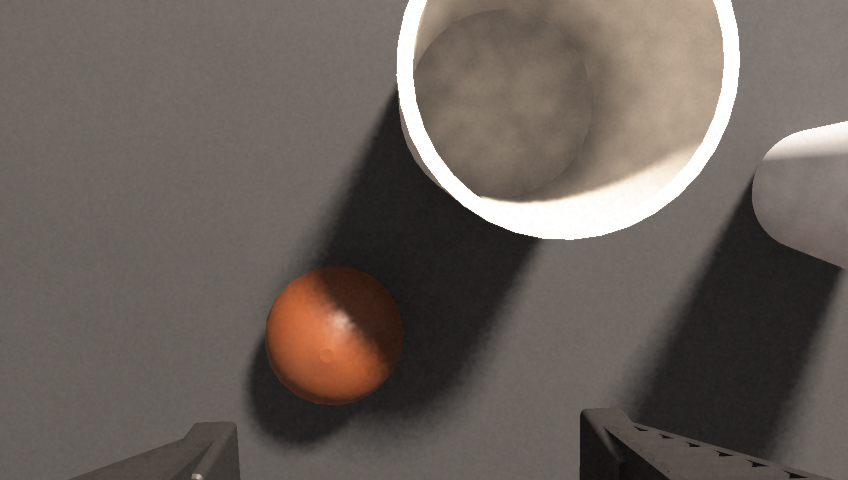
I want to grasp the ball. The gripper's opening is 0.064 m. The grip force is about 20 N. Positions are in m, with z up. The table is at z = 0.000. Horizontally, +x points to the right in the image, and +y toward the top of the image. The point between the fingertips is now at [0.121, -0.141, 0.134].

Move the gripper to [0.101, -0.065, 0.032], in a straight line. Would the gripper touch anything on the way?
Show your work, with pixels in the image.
Path of the gripper's tip: [411, 459] to [346, 98]
Height above the table: 0.134 m to 0.032 m
After 0.048 m, a finger hits the mug at [543, 236].
Answer: Yes.

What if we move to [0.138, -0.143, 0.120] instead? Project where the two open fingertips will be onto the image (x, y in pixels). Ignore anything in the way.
[337, 441] and [639, 430]

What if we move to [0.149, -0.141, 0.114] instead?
[391, 421] and [679, 411]

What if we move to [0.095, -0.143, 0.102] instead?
[164, 409] and [436, 399]

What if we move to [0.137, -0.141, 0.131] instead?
[328, 458] and [657, 445]

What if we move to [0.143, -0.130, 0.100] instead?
[367, 353] and [632, 344]
